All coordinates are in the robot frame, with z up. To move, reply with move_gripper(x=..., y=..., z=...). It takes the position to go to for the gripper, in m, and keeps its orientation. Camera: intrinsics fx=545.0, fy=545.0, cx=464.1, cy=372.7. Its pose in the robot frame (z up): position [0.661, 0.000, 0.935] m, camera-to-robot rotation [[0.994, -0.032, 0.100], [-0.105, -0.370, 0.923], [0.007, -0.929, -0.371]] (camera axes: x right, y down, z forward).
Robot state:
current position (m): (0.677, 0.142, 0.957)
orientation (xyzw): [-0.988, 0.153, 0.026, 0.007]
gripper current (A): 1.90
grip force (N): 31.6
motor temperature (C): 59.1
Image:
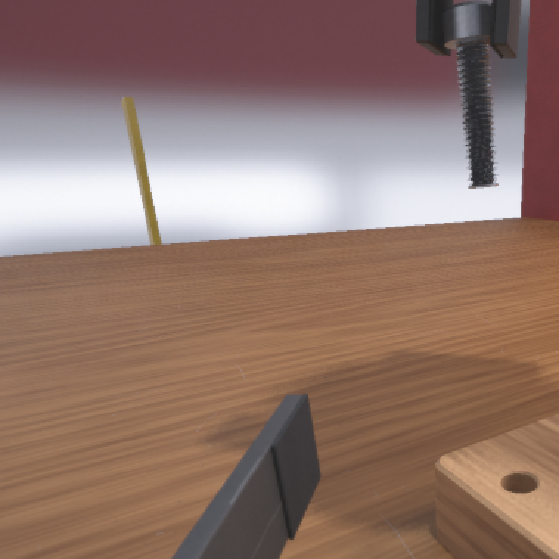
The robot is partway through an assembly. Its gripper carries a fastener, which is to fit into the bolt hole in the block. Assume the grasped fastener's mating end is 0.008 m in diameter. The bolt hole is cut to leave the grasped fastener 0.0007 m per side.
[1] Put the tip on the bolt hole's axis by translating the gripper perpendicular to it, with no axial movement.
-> move_gripper(x=0.684, y=0.118, z=0.957)
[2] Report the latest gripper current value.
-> 1.90 A
